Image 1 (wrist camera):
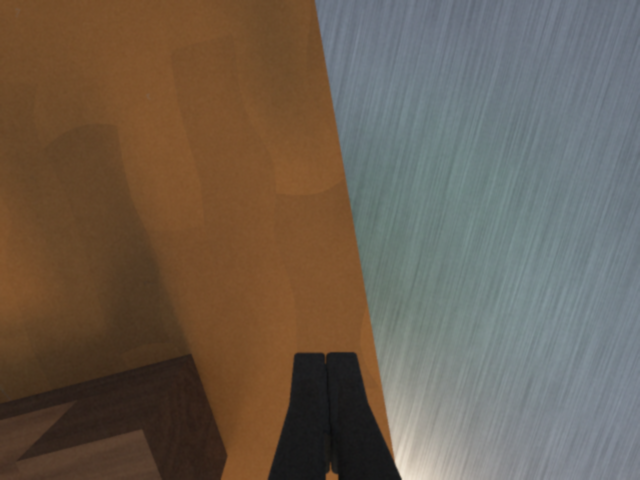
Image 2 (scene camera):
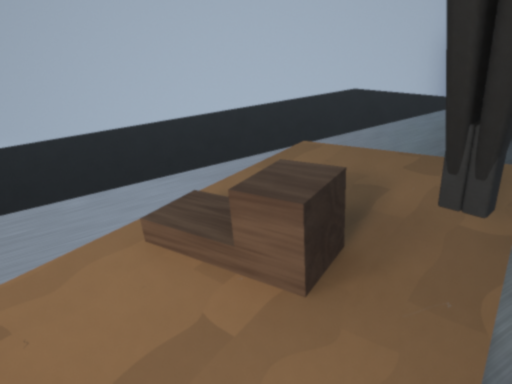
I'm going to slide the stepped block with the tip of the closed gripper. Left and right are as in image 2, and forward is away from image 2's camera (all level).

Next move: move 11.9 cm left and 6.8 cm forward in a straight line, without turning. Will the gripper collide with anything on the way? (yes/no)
yes
